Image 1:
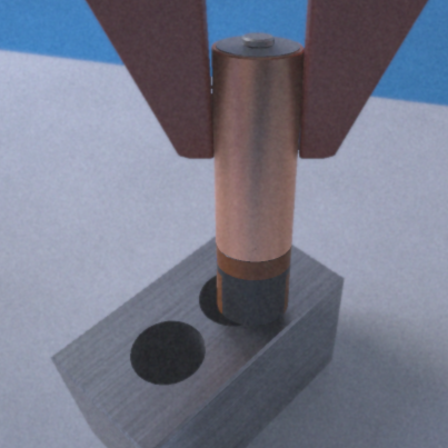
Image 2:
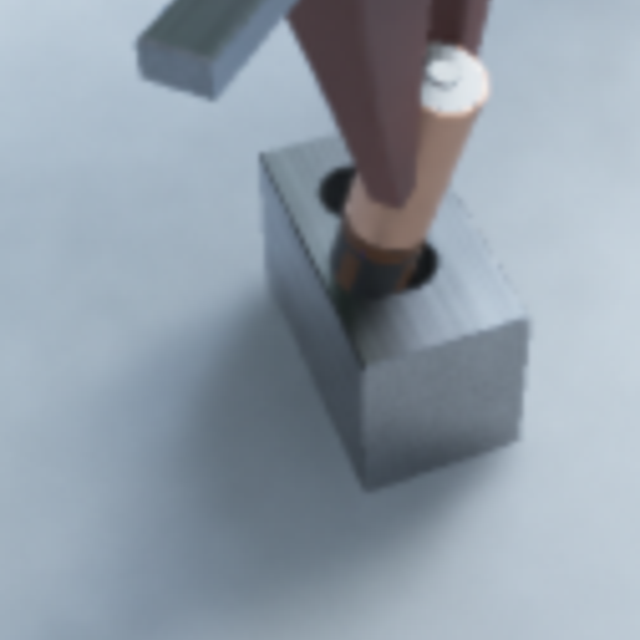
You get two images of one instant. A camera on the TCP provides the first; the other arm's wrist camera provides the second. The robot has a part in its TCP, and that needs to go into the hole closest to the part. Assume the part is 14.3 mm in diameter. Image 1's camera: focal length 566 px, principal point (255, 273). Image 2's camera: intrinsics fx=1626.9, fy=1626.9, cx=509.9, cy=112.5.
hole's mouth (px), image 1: (233, 297)
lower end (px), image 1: (252, 303)
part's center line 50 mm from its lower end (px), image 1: (257, 45)
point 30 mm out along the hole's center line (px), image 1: (224, 188)
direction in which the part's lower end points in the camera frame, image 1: [-0.02, 0.82, 0.57]
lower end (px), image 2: (369, 264)
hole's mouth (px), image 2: (396, 261)
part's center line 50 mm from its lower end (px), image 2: (442, 76)
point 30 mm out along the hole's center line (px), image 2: (398, 132)
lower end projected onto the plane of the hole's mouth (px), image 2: (369, 271)
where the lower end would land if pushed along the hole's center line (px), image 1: (253, 309)

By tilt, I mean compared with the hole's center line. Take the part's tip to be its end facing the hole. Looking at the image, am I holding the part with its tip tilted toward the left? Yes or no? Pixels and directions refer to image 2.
Yes

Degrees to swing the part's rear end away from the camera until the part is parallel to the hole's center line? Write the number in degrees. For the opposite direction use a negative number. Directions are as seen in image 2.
9

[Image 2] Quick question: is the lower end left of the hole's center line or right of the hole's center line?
left

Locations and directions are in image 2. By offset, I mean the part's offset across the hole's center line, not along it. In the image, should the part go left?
No

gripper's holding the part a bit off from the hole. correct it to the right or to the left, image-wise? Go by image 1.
to the left

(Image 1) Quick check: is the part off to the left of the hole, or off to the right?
It's off to the right.
